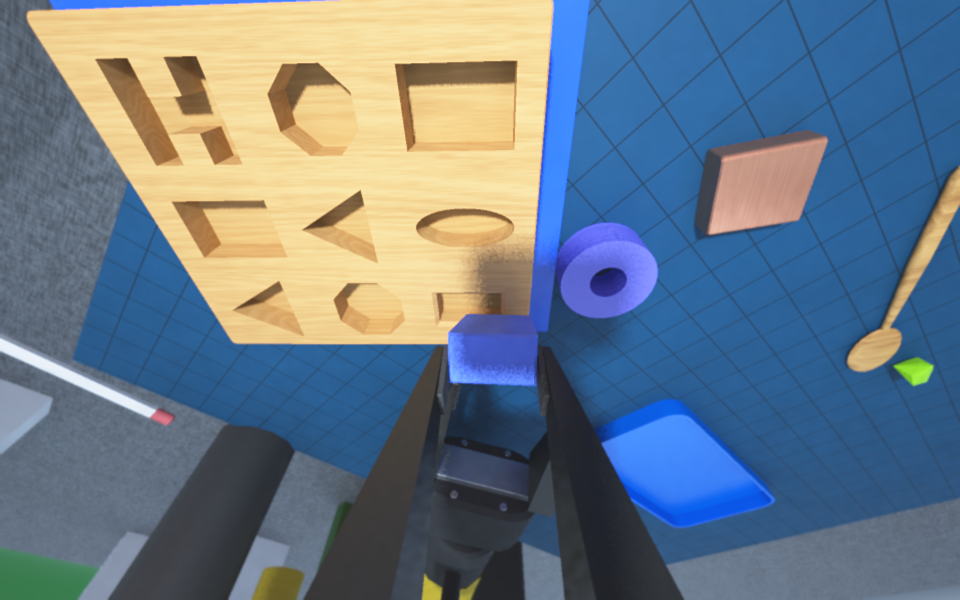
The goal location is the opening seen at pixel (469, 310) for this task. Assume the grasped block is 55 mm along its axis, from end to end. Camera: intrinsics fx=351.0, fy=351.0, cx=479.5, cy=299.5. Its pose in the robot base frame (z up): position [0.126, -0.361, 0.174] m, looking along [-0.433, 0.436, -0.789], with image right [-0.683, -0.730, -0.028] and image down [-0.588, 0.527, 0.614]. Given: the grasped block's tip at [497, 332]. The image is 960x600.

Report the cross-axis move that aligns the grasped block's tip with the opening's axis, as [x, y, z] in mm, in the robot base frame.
[16.1, 5.4, 0.0]

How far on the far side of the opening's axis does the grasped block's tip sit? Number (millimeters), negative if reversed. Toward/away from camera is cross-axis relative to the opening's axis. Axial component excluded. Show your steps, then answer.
Leading end at [497, 332], opening at [469, 310]
Gap along the axis ≈ 7.8 mm
Pushed straight in, it lands at [497, 322]
Its miss has a component of 11.3 px away from the camera
Scale that way ≈ 1.44 px/mm
Offset = 11.3 / 1.44 = 7.8 mm
So: 7.8

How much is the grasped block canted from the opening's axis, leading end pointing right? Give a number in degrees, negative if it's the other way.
4

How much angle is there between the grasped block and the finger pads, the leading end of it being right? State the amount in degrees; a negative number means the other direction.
3

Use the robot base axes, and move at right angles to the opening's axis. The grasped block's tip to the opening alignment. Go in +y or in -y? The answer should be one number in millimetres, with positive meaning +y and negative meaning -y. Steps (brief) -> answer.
Move right ≈ -15.1 mm, along [-0.70, -0.72, 0.00]
Move away from the camera ≈ -7.8 mm, along [-0.72, 0.70, 0.00]
y: -15.1 × -0.72 + -7.8 × 0.7 = 5.4 mm
So: 5.4

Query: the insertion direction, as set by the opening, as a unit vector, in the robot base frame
[0.00, 0.00, -1.00]

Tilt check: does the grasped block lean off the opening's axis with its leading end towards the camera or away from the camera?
away

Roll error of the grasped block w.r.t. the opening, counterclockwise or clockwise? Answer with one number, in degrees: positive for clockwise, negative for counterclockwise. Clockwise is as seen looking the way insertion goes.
0

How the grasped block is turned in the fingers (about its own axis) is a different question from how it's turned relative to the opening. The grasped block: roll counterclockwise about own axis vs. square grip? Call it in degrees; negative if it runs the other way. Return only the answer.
-1
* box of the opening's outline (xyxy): [435, 295, 501, 324]
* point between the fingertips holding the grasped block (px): [492, 354]
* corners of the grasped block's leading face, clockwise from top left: [468, 315], [528, 317], [527, 349], [468, 347]
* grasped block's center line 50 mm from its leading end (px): [492, 356]
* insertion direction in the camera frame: [0.03, -0.61, 0.79]
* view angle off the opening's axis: 40 deg
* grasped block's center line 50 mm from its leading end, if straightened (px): [499, 417]
